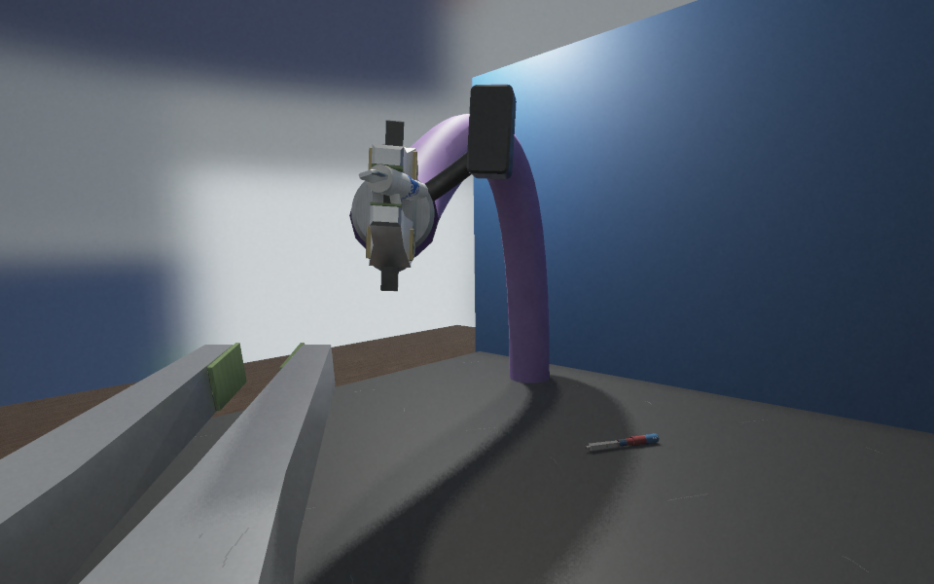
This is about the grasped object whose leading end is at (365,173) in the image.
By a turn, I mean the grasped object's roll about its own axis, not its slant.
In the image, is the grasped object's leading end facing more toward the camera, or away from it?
Toward
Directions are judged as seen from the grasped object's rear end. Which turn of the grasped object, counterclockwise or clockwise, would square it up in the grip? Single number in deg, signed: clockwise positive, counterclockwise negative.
-15.8
